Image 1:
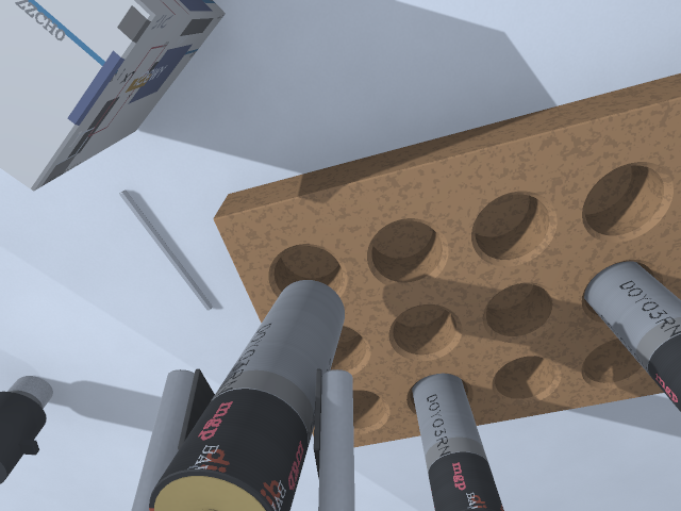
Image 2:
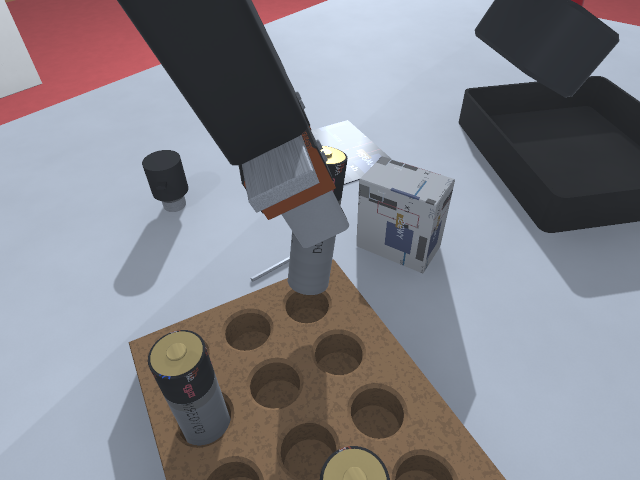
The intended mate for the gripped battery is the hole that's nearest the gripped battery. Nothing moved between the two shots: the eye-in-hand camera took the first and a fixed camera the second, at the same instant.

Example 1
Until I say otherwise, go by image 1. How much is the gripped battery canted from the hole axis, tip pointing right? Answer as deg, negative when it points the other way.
+9
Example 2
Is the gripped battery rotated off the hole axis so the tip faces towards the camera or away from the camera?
Away
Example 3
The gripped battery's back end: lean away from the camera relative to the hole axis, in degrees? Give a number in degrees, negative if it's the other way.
-9
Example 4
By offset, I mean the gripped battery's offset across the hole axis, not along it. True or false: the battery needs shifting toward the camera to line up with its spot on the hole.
False
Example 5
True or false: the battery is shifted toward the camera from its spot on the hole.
True
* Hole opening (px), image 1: [308, 278]
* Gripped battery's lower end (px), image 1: [310, 311]
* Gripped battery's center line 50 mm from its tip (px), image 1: [256, 430]
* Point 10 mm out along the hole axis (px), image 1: [306, 295]
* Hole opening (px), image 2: [307, 303]
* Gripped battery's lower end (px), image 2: [308, 282]
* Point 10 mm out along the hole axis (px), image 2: [306, 291]
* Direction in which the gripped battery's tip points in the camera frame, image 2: [-0.11, 0.83, 0.55]
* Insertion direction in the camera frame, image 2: [0.02, 0.72, 0.69]
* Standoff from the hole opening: 20 mm
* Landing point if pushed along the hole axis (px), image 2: [309, 306]
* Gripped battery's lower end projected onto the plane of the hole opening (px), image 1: [314, 276]
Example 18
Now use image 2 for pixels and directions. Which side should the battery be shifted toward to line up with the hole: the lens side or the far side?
the far side
